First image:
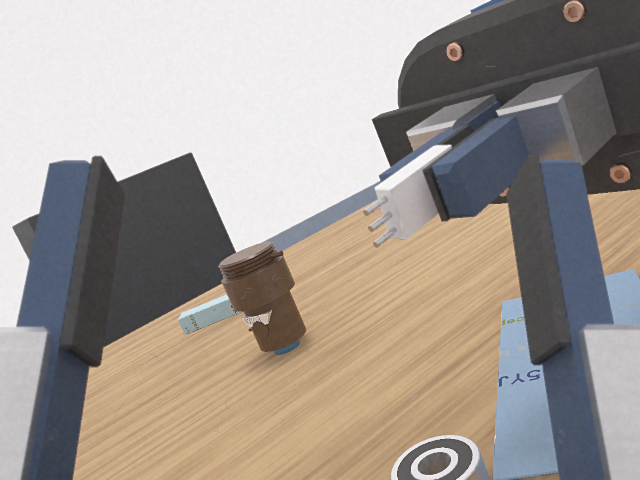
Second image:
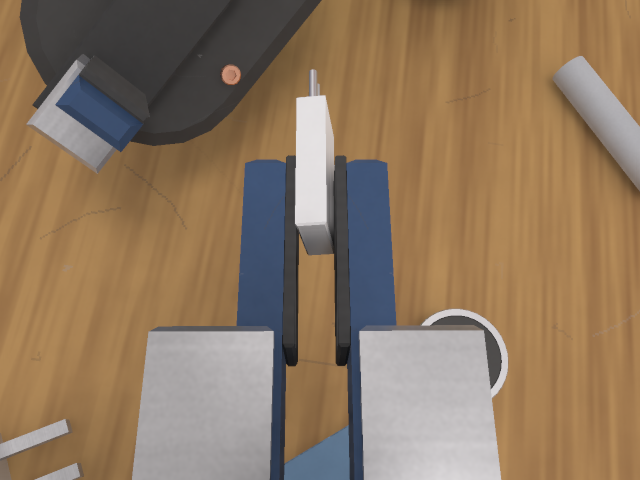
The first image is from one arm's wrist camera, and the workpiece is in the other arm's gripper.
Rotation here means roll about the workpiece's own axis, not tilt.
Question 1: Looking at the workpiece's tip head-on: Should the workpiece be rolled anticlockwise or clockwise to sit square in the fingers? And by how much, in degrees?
anticlockwise, 8°
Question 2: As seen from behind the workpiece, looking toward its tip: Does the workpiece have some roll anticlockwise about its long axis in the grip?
yes
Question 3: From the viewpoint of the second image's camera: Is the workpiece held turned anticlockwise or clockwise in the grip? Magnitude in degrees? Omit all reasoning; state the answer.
anticlockwise, 8°
